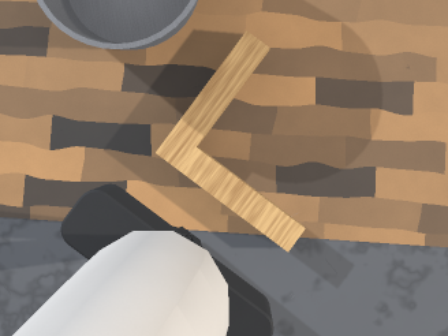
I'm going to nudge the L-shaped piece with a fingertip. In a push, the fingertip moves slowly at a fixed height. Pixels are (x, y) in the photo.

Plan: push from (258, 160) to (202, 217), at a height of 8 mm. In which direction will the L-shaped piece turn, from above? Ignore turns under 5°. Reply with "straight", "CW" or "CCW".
CW
